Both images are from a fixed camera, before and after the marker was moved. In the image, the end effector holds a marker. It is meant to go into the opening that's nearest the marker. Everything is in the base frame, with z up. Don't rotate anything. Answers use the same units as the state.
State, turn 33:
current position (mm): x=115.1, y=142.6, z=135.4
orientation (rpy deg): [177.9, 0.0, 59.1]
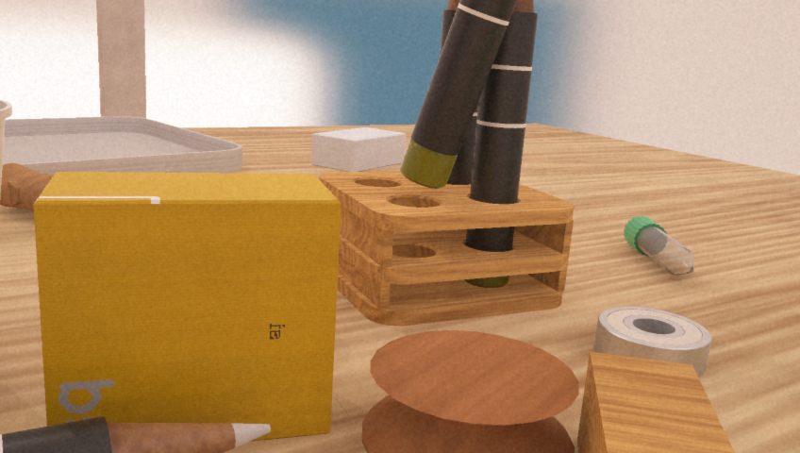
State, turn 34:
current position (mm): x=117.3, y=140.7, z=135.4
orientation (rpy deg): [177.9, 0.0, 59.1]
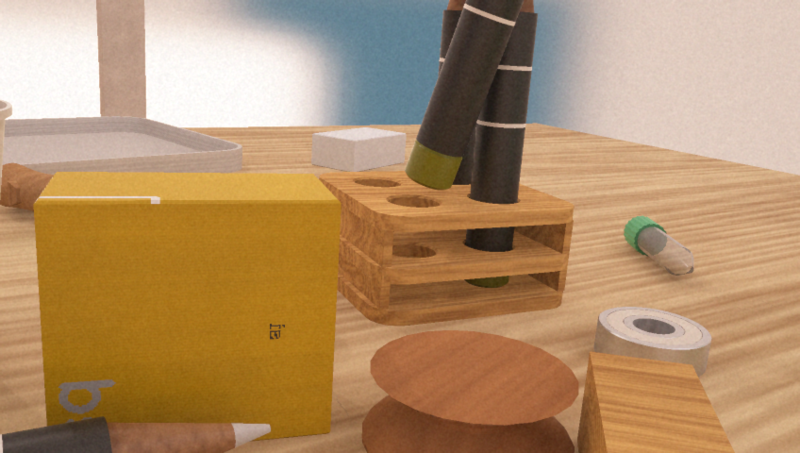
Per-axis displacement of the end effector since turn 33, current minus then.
x=2.2, y=-1.9, z=0.0
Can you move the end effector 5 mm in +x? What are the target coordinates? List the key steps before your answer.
Now at x=117.3, y=140.7, z=135.4
Move by x=5.0, y=0.0, z=0.0
x: 117.3 + 5.0 = 122.3
y: 140.7 + 0.0 = 140.7
z: 135.4 + 0.0 = 135.4
Final answer: x=122.3, y=140.7, z=135.4
